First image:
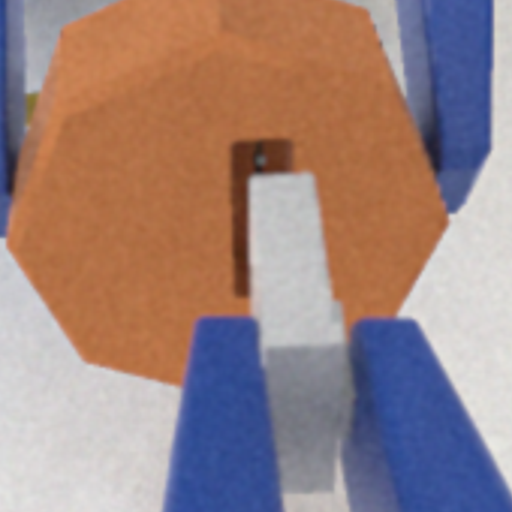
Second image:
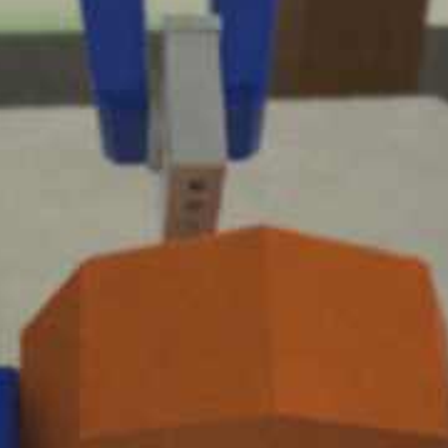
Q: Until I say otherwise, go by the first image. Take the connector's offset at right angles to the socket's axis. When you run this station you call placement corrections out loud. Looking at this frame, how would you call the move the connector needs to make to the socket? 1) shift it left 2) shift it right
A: 1
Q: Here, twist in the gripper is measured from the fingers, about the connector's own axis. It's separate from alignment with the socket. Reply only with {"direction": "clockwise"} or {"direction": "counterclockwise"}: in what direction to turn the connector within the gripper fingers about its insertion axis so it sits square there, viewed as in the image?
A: {"direction": "clockwise"}
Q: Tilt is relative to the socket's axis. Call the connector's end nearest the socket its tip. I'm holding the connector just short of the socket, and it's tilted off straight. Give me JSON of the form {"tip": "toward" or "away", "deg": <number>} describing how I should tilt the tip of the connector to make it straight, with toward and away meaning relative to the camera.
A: {"tip": "away", "deg": 10}
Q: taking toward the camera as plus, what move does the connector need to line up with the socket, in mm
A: -2.8 mm
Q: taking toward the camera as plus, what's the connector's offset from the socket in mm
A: +2.8 mm
